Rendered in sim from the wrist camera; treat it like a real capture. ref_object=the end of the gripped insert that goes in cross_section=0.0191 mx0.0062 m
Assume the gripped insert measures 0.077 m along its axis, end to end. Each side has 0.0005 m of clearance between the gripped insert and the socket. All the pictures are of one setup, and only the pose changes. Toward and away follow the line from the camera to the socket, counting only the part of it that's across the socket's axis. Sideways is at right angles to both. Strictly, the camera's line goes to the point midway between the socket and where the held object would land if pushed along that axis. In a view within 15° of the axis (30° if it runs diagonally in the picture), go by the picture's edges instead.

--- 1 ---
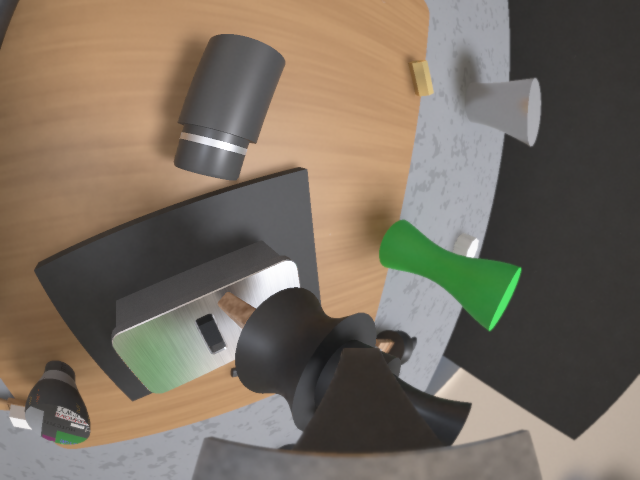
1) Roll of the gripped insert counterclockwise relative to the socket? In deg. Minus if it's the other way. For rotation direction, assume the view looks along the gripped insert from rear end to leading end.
18.4

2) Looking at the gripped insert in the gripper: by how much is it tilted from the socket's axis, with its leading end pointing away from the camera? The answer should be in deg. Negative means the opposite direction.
2.6

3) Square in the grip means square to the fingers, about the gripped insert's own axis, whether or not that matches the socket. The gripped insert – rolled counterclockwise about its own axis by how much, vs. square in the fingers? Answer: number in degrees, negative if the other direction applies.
17.5

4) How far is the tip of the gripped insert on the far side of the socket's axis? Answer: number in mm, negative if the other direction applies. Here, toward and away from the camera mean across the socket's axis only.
-11
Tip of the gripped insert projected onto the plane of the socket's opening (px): [229, 301]
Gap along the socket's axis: 7 mm

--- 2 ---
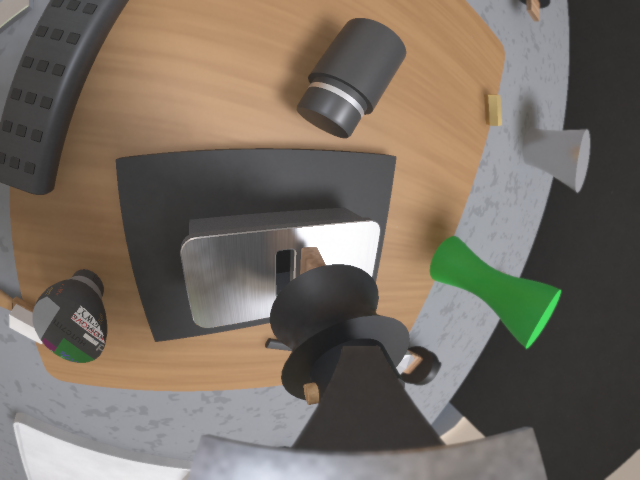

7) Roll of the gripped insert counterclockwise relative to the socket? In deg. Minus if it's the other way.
2.0

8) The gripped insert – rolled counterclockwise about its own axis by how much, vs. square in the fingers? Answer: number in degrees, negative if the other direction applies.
-8.3
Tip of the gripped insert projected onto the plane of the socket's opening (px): [305, 264]
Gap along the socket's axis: 2 mm

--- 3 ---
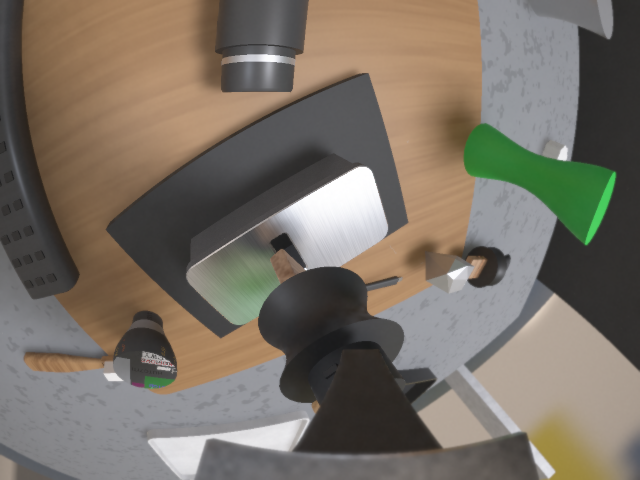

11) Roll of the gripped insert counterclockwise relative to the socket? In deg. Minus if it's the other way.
11.2

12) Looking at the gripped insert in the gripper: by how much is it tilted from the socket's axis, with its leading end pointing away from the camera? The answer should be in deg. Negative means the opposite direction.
-0.2

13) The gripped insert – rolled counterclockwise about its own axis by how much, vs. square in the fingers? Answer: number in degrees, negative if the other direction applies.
31.5

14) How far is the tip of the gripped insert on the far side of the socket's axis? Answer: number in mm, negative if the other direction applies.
1
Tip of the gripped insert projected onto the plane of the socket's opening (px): [287, 260]
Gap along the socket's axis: 5 mm

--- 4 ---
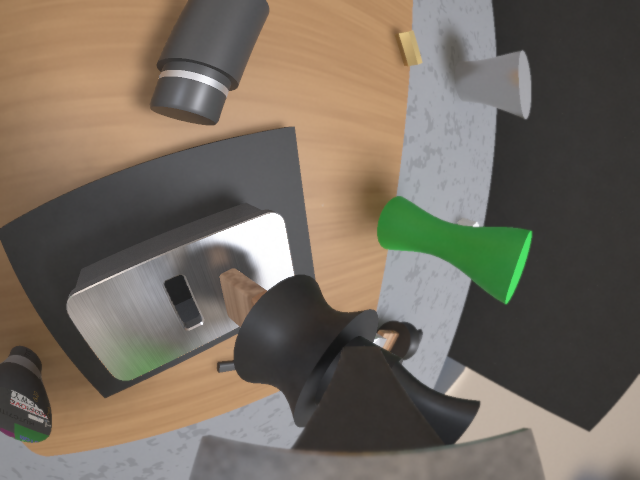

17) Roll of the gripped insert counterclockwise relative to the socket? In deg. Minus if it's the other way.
-5.3

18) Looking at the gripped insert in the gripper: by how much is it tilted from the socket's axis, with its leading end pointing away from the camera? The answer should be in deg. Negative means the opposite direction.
-9.6

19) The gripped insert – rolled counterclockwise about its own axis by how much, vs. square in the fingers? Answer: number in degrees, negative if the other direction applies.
-5.7

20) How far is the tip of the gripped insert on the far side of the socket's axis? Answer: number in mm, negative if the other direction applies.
5
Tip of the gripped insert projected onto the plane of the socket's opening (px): [228, 290]
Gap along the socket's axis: 2 mm

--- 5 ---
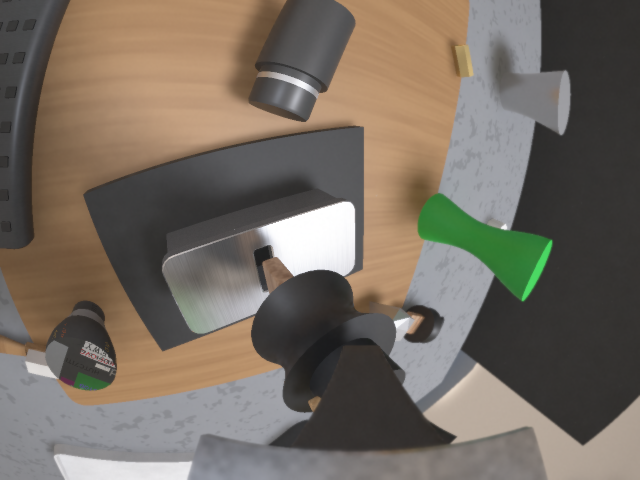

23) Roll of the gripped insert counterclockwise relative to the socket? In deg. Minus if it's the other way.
0.0

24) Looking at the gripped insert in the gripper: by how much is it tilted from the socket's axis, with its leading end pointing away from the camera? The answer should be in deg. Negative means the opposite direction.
0.0

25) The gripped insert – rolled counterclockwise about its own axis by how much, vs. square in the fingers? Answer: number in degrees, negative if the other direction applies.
0.0

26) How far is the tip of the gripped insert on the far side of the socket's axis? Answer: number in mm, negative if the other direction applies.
0
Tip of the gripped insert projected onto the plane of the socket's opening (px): [266, 269]
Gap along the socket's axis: 7 mm

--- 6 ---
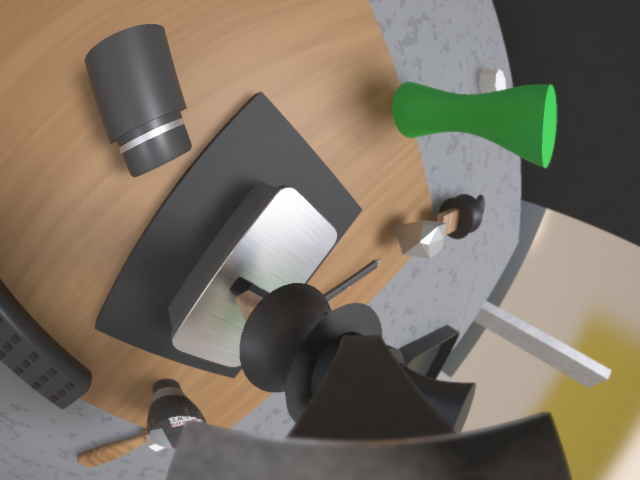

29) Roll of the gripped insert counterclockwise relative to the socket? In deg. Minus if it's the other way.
-36.7

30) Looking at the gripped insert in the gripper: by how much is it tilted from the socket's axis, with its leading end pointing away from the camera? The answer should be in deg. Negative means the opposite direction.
6.6

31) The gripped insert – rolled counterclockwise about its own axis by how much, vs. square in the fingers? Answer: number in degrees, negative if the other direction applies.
-1.7
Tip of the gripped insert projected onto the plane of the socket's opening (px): [240, 300]
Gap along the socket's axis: 10 mm

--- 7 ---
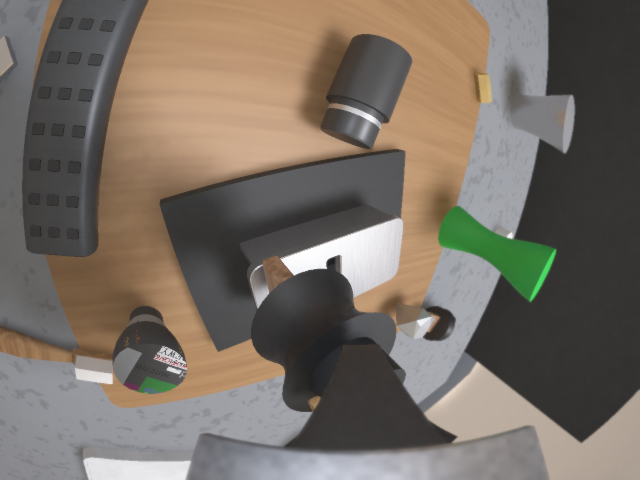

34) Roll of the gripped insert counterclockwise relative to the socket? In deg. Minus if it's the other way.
0.9

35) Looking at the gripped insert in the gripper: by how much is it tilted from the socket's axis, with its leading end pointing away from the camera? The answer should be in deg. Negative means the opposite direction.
-0.2

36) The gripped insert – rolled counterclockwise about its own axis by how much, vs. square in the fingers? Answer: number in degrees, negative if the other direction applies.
0.0

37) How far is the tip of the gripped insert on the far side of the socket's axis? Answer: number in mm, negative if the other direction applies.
-27
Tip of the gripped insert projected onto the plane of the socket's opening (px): [268, 271]
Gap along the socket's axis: 5 mm

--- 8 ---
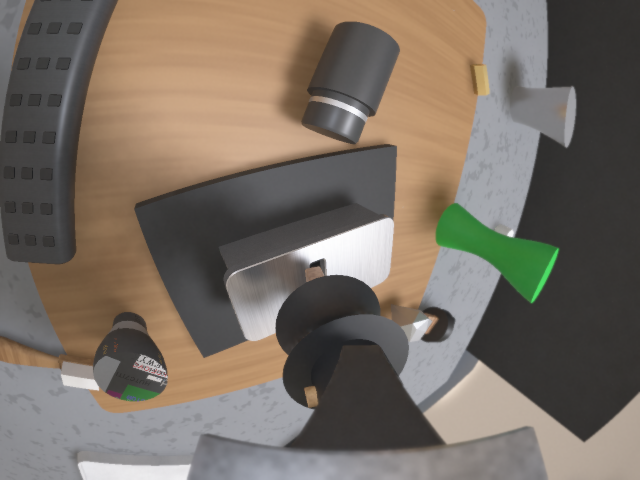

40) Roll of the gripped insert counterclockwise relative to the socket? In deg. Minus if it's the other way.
-3.1

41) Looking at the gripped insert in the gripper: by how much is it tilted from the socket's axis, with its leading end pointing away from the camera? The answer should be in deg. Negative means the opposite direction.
16.8

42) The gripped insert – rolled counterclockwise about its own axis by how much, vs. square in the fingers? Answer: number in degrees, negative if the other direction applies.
-1.7

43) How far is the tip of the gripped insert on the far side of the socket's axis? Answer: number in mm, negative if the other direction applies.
-4
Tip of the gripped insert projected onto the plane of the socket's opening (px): [308, 280]
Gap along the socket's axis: 5 mm
